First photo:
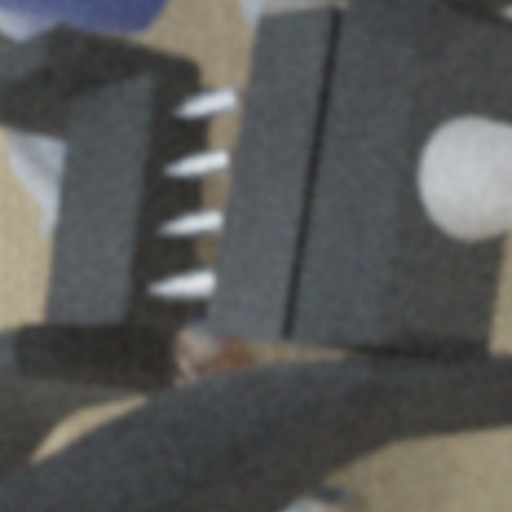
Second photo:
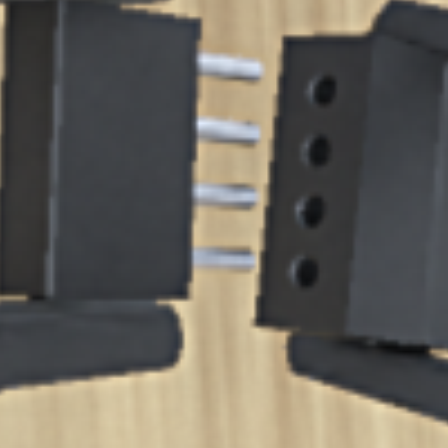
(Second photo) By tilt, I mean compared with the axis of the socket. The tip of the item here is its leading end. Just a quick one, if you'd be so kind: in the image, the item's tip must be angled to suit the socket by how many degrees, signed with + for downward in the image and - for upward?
+6°
